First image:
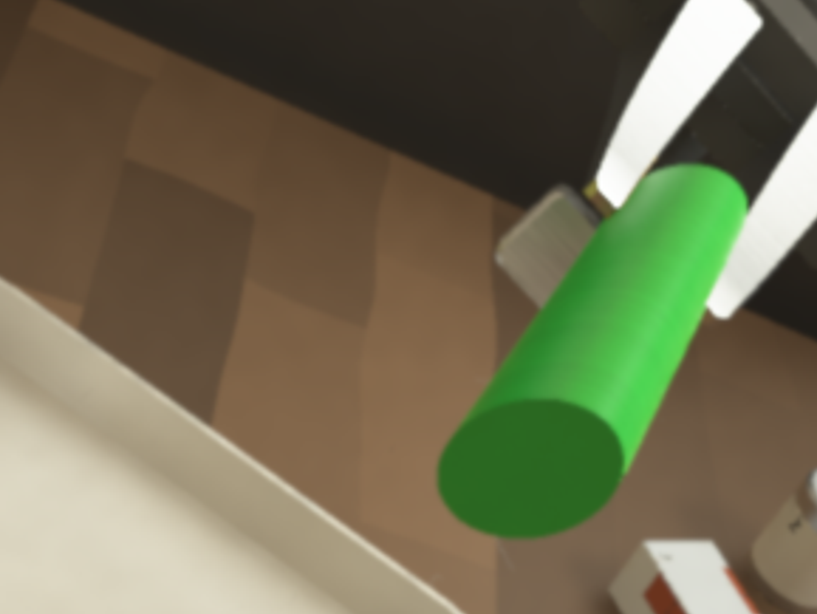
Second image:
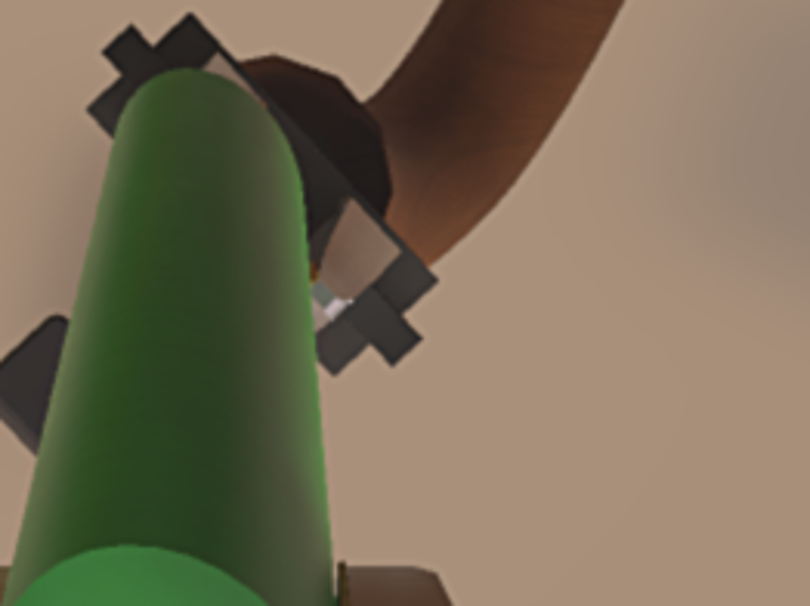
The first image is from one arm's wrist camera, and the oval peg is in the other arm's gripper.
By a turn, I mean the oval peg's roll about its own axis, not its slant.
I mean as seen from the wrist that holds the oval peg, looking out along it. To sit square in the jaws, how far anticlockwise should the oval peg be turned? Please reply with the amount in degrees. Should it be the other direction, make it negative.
-17
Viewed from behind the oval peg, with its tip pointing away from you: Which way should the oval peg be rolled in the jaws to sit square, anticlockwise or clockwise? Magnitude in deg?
17° clockwise
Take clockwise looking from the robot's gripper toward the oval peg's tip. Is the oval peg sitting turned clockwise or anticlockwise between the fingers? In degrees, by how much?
17° anticlockwise
